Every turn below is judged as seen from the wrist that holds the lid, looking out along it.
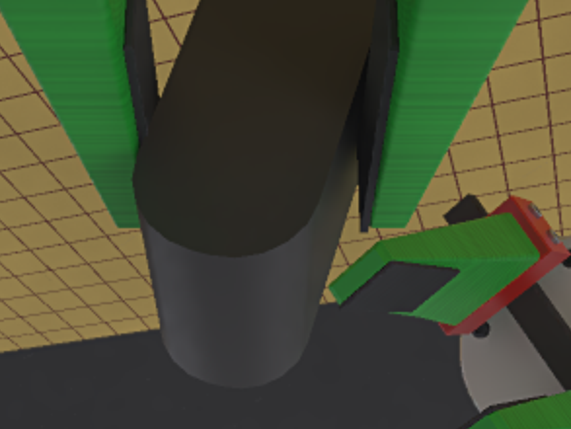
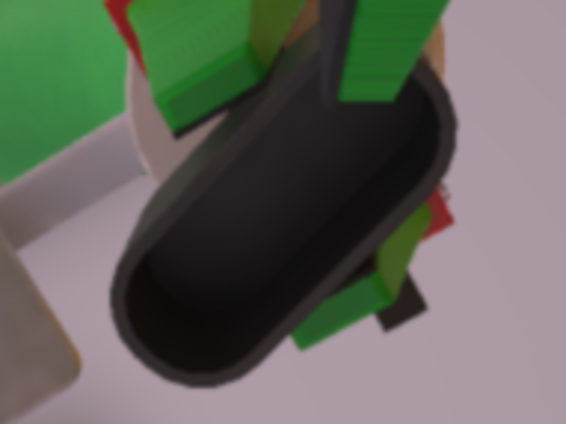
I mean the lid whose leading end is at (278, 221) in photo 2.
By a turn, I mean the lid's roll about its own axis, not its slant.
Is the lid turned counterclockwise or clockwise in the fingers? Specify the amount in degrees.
16.5 degrees clockwise
